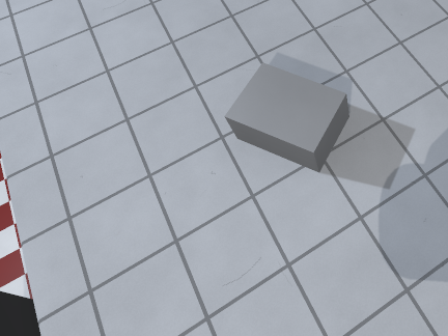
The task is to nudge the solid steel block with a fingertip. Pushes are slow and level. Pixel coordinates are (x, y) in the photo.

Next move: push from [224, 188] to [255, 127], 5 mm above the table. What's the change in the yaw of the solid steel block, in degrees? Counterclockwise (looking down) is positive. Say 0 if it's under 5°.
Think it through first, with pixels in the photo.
In the photo, it goes mostly up.
The center of mass is at [290, 116]. Projected to the push's height, it's at [293, 123].
The push's line passes left of the center of mass.
Pushing up, left of the center of mass, turns it clockwise.
Answer: -21
